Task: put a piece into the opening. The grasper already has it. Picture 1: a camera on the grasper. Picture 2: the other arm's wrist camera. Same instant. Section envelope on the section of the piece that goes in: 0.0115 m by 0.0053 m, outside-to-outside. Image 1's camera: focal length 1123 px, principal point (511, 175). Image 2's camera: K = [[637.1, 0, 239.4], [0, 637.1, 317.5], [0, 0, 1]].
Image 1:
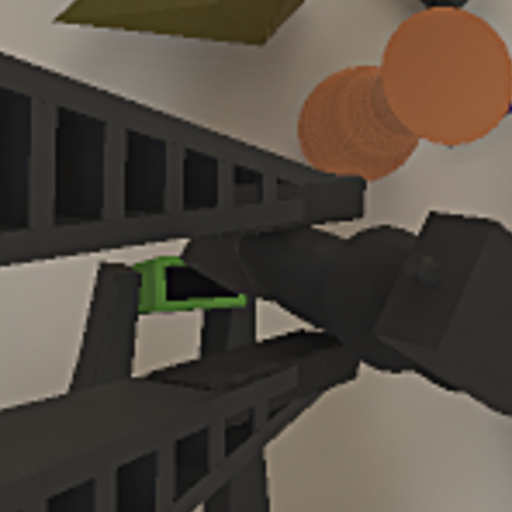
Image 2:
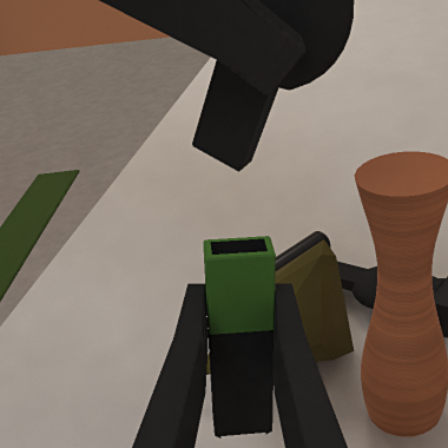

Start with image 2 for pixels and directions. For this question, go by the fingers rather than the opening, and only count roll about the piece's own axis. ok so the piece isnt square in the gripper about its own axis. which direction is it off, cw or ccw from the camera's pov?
cw
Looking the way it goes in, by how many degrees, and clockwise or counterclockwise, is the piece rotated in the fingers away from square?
It's rotated 31° clockwise away from square.
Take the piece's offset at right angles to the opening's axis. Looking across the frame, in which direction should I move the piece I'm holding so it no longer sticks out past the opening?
To the right.
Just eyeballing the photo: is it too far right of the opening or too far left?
It's too far left.
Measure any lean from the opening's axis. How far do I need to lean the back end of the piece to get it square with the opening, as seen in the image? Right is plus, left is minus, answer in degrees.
-18°
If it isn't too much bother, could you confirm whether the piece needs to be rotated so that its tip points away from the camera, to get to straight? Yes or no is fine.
No
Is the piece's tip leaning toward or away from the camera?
It's leaning away from the camera.
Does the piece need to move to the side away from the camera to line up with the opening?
No
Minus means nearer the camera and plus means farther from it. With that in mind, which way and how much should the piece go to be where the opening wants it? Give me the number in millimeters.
-2.2 mm
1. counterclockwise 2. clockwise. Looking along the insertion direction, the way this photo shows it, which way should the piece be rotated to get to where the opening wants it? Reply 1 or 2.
1
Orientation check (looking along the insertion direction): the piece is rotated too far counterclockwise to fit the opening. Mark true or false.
False
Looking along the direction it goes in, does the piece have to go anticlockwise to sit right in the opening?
Yes
